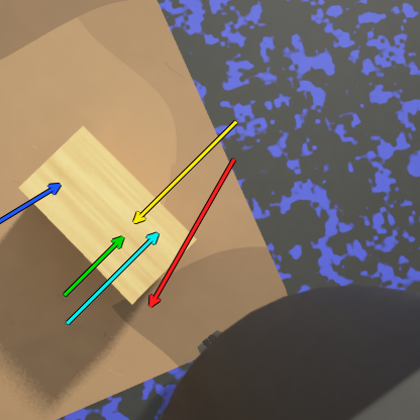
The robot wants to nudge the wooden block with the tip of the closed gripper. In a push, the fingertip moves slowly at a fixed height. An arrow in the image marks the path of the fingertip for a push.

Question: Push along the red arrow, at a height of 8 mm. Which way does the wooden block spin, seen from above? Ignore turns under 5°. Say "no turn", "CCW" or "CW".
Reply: CW
